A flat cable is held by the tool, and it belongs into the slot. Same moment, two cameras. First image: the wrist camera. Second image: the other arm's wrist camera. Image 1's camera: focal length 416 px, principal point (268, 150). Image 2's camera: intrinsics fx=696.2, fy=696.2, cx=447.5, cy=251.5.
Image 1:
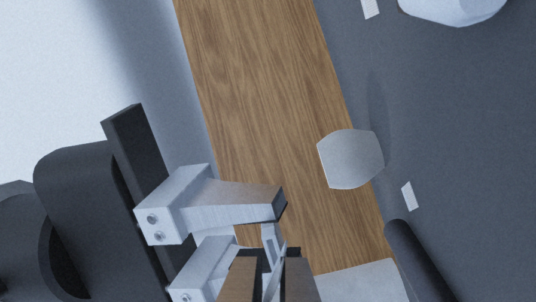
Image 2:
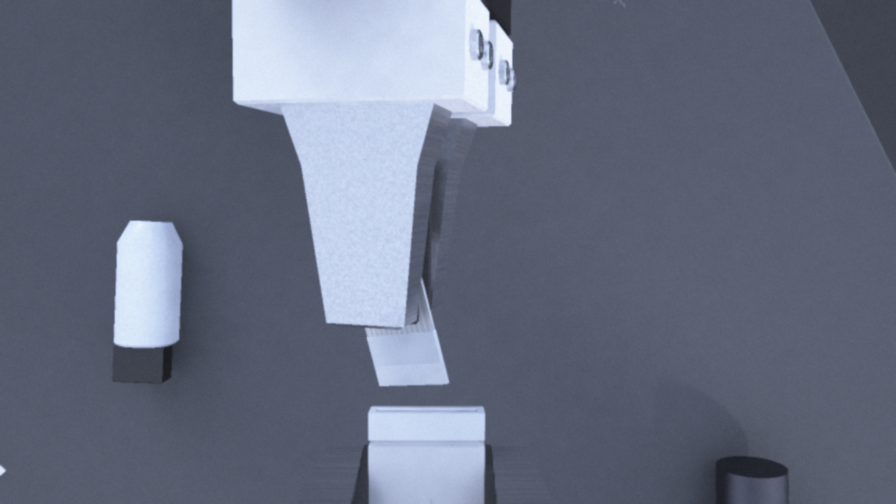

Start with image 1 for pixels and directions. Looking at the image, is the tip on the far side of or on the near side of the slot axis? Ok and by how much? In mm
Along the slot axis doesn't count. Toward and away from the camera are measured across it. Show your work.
Image 1: tip at (277, 260), slot at (275, 260)
Image 2: tip at (413, 384), slot at (426, 409)
Let g be the gap along the axis, d the offset away from image 1's camera, and s the offset to the right in image 1
s ≈ 0.8 mm
In image 1 it looks 0.3 mm out along the axis: 0.58 g + 0.82 d = 0.3
In image 2 it looks 4.7 mm out along the axis: 0.97 g - 0.05 d + 0.23 s = 4.7
Solving: g = 4.5 mm, d = -2.8 mm
Final answer: Near side, 2.8 mm

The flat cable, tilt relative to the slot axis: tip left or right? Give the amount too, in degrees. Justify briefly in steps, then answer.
Tip at (277, 260)
20 mm back along its center line: (272, 285)
If it were straight, that would be at (280, 298)
The difference has a component of 7.6 px left
At about 3.16 px/mm, that's 7.6 / 3.16 = 2.4 mm
Its tail end leans asin(2.4 / 20) = 7° that way, so its tip points right
Final answer: Right, 7°

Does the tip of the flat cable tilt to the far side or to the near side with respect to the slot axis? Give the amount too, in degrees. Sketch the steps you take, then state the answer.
If it were straight, the flat cable would be seen about 35° from end-on
It's seen about 23° from end-on
Its tail end leans 35 - 23 = 12° to the near side, so its tip points to the far side
Final answer: Far side, 12°

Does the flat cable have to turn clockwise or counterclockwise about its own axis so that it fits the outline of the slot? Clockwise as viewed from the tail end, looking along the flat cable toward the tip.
Counterclockwise

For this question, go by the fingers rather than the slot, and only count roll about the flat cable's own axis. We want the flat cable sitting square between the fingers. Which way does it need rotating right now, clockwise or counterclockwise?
It needs rotating counterclockwise, by 23°.

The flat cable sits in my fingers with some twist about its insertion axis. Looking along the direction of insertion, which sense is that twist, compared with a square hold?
Clockwise

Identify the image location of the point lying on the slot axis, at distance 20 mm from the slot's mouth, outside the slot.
(278, 296)

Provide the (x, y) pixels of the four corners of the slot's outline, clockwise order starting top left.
(266, 240), (272, 239), (284, 278), (278, 280)

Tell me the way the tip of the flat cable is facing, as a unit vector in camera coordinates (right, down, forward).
[0.11, -0.14, 0.98]

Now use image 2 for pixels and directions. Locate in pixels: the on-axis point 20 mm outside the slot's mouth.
(426, 302)

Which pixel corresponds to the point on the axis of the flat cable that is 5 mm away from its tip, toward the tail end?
(406, 359)

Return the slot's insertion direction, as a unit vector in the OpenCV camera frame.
[0.00, 1.00, 0.01]

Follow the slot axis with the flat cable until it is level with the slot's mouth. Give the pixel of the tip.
(413, 408)

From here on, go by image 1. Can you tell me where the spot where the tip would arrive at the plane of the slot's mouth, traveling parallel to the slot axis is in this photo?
(277, 253)

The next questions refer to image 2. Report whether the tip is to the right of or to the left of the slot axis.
Left

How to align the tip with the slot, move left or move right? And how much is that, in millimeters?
Right, 2.6 mm
